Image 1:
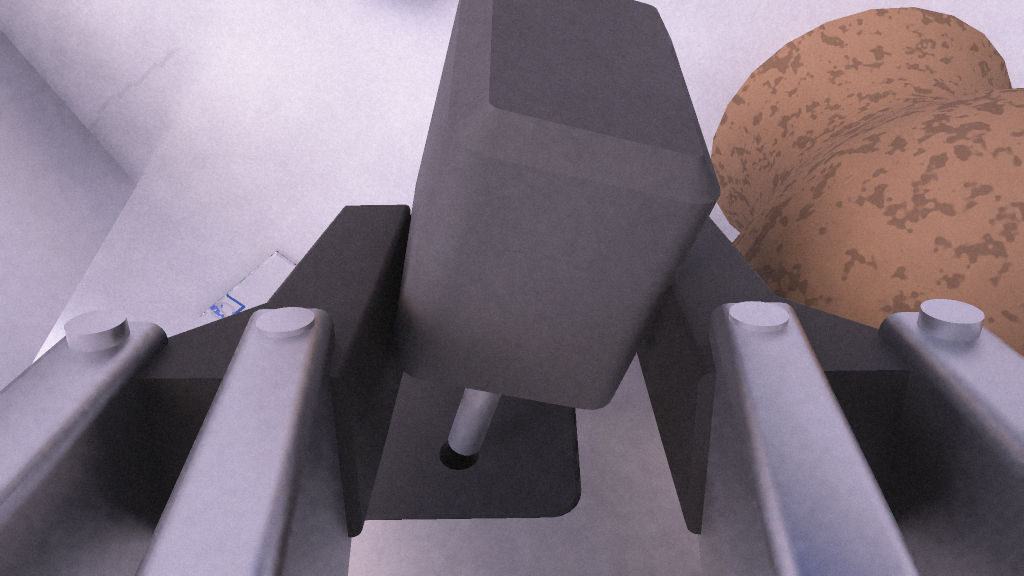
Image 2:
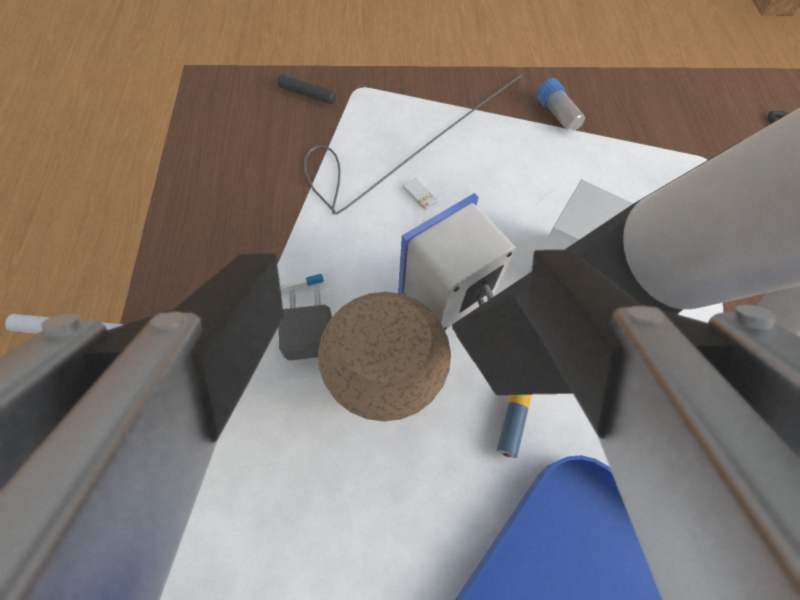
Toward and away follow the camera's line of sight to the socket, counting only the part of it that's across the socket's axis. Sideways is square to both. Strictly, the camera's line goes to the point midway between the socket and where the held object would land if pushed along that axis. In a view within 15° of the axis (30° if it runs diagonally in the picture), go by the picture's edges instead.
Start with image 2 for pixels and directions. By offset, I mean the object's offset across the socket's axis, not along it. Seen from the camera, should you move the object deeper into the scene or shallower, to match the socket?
Deeper
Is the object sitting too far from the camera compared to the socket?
No
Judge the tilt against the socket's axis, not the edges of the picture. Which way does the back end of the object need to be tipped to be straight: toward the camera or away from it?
The back end needs to be tipped away from the camera.
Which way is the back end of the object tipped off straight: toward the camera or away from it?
The back end is tipped toward the camera.
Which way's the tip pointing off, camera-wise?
Away from the camera.
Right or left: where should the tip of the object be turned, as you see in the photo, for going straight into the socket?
left
